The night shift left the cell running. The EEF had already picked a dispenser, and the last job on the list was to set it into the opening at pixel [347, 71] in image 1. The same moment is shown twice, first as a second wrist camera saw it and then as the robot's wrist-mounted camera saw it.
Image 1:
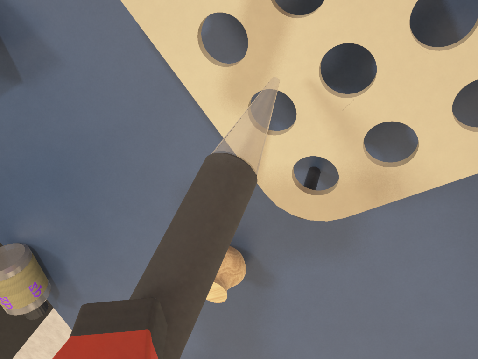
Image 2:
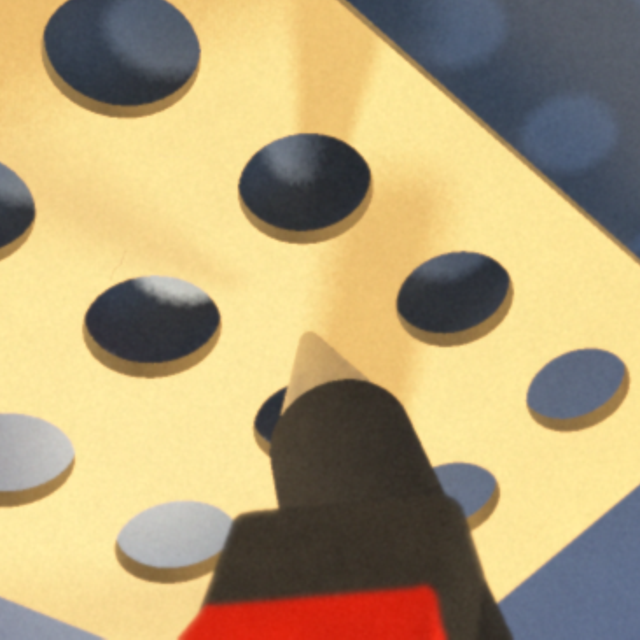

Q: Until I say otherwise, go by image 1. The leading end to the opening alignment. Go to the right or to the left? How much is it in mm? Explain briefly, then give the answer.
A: Leading end at (275, 80), opening at (347, 71)
Gap along the axis ≈ 9.5 mm
Pushed straight in, it lands at (283, 67)
Its miss has a component of 59.5 px to the left
Scale that way ≈ 3.69 px/mm
Offset = 59.5 / 3.69 = 16.1 mm
Final answer: right, 16.1 mm
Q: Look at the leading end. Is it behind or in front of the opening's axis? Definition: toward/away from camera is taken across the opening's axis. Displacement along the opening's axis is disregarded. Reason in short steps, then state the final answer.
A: Image 1: leading end at (275, 80), opening at (347, 71)
Image 2: leading end at (309, 341), opening at (153, 328)
Let g be the gap along the axis, d the offset away from image 1's camera, and s the offset to the right in image 1
s ≈ -16.1 mm
In image 1 it looks 6.1 mm out along the axis: 0.35 g + 0.92 d + 0.18 s = 6.1
In image 2 it looks 1.5 mm out along the axis: 0.6 g - 0.8 d - 0.04 s = 1.5
Solving: g = 9.6 mm, d = 6.1 mm
Final answer: behind
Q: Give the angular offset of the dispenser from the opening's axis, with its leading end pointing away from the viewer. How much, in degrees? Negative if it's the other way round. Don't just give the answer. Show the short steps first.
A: If it were straight, the dispenser would be seen about 25° from end-on
It's seen about 45° from end-on
Its rear end leans 45 - 25 = 20° away from the viewer, so its leading end points toward the viewer
Final answer: -20
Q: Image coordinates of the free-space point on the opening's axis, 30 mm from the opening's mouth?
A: (332, 122)
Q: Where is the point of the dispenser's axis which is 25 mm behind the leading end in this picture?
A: (240, 152)
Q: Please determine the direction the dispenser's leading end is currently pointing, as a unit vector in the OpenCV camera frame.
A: [0.36, -0.78, 0.51]
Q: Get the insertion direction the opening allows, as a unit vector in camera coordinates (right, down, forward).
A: [0.30, -0.57, 0.77]
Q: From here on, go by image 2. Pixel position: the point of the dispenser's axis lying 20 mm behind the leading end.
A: (328, 402)
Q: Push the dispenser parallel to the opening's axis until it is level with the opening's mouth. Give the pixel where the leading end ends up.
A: (303, 292)
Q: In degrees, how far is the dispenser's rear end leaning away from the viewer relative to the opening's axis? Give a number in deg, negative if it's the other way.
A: -20
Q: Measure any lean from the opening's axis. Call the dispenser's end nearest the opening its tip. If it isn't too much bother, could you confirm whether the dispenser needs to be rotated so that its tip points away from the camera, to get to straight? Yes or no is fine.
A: No
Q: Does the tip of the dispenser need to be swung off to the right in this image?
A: Yes.
